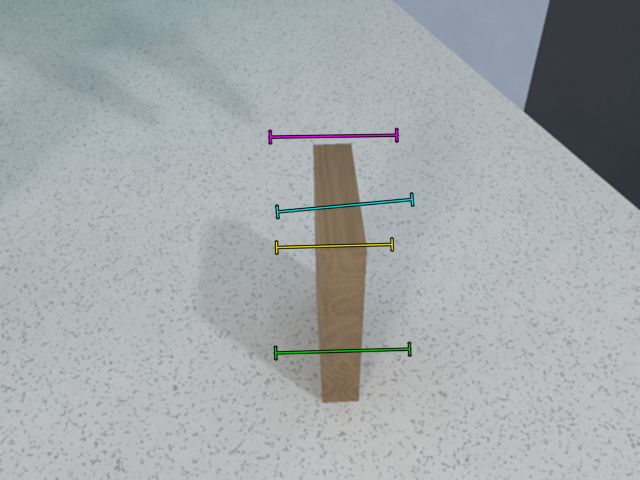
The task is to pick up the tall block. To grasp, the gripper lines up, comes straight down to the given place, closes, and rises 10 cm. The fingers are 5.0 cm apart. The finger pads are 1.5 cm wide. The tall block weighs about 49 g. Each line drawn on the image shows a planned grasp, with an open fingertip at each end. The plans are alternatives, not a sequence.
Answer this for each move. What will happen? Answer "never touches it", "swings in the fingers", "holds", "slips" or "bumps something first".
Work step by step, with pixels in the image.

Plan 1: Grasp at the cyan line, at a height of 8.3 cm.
Open fingertips: (277, 211) and (412, 199)
Way in: clear.
The fingers overlap it by 0.6 cm from their tips.
Width at the pads: 1.6 cm
Once gripped, the pads press on it head-on.
Weight: about 49 g
Center of mass: (336, 276), 0.1 cm horizontally from the middle of where it's gripped
The pads can hold that.
Answer: holds

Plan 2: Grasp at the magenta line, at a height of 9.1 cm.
Open fingertips: (270, 137) and (396, 135)
Way in: clear.
Between the pads: nothing. They close 0.3 cm short of it.
Answer: never touches it
